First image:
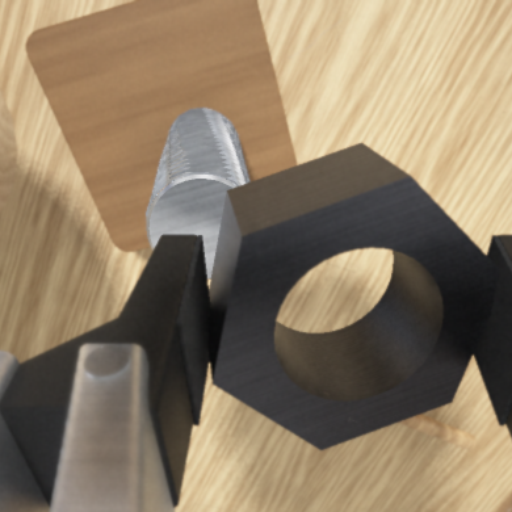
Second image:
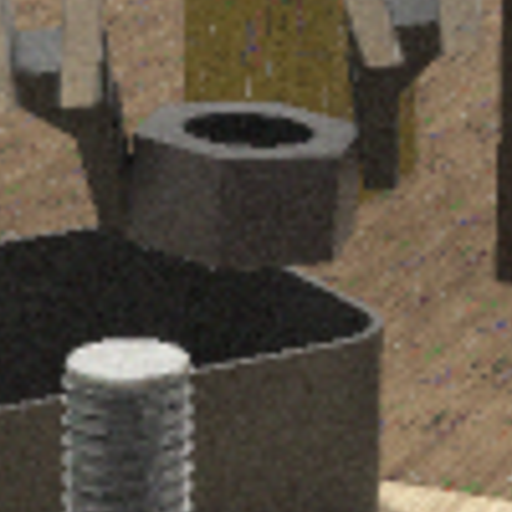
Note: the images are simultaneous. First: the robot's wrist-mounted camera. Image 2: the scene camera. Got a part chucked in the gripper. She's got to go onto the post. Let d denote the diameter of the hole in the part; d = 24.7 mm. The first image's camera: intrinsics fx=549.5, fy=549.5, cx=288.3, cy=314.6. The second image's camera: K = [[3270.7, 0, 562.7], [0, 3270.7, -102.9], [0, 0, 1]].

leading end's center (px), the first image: x=325, y=271
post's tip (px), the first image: x=203, y=231
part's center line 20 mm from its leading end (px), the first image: x=359, y=328
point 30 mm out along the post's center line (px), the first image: x=203, y=298
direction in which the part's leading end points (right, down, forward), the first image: [-0.19, -0.48, 0.86]
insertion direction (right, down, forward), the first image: [-0.13, -0.49, 0.86]
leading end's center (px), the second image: x=241, y=236
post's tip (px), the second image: x=127, y=358
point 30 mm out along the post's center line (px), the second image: x=128, y=203
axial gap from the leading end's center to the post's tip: 23 mm
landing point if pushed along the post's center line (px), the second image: x=240, y=356
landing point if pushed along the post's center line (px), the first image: x=303, y=224

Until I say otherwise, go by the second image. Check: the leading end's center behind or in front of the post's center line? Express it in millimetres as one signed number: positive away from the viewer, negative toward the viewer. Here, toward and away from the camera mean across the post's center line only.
0

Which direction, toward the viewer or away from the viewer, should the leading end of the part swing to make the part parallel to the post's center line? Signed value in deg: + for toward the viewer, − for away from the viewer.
-1

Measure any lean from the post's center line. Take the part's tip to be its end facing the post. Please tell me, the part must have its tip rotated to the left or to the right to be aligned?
To the right.

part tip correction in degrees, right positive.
3
